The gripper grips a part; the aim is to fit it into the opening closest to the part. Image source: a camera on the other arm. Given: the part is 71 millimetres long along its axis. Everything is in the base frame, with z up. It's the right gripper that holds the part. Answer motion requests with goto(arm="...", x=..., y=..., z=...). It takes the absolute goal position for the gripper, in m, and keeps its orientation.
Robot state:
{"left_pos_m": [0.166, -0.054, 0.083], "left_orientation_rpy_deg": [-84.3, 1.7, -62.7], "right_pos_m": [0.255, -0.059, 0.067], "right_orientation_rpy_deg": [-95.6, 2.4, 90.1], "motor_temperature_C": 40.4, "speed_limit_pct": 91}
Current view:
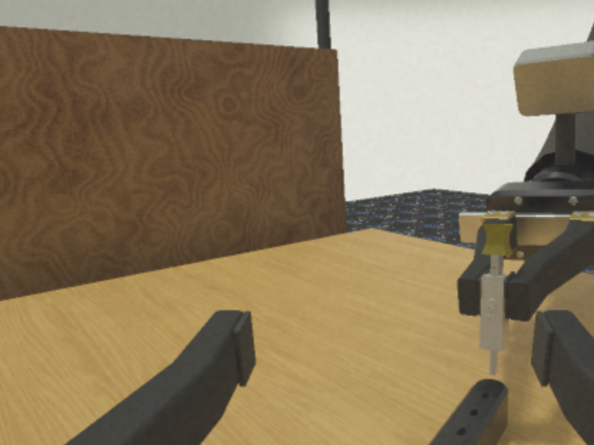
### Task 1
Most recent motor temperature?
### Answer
40.4 C
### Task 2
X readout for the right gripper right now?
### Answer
0.255
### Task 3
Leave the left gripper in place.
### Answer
goto(arm="left", x=0.166, y=-0.054, z=0.083)
